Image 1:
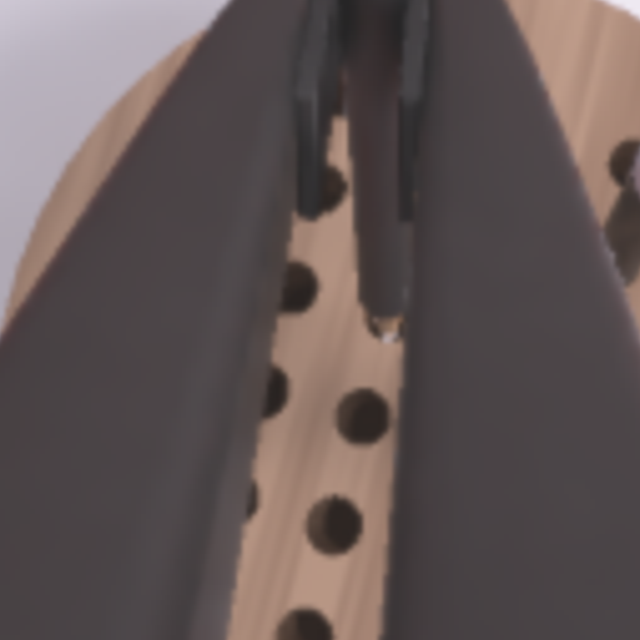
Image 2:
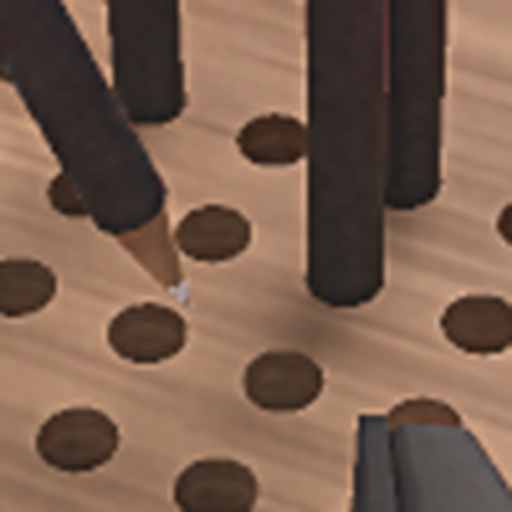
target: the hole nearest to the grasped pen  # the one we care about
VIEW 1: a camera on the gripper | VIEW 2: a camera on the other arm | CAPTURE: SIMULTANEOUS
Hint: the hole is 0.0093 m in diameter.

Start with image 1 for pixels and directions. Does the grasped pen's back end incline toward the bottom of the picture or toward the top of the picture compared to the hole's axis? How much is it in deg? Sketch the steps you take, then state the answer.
Leading end at (388, 340)
50 mm back along its center line: (381, 177)
If it were straight, that would be at (371, 309)
The difference has a component of 134.8 px toward the top of the picture
At about 7.39 px/mm, that's 134.8 / 7.39 = 18.2 mm
Its back end leans asin(18.2 / 50) = 21° that way, so its leading end points toward the bottom of the picture
Final answer: 21 degrees up

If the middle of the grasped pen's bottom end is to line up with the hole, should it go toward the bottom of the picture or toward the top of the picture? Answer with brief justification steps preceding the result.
Leading end at (388, 340), hole at (390, 313)
Gap along the axis ≈ 6.0 mm
Pushed straight in, it lands at (389, 343)
Its miss has a component of 30.2 px toward the bottom of the picture
Scale that way ≈ 6.2 px/mm
Offset = 30.2 / 6.2 = 4.9 mm
Final answer: up

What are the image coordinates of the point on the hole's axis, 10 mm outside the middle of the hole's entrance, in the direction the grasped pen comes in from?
(387, 307)

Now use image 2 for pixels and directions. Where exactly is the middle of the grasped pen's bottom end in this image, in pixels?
(187, 304)

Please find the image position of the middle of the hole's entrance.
(147, 333)

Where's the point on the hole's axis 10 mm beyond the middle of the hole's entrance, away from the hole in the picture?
(143, 274)

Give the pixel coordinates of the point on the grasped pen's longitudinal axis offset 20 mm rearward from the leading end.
(114, 177)

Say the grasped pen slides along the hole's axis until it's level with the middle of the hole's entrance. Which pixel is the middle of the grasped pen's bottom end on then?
(189, 339)

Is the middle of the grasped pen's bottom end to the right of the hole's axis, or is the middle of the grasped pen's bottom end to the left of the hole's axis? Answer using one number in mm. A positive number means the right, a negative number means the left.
+4.7
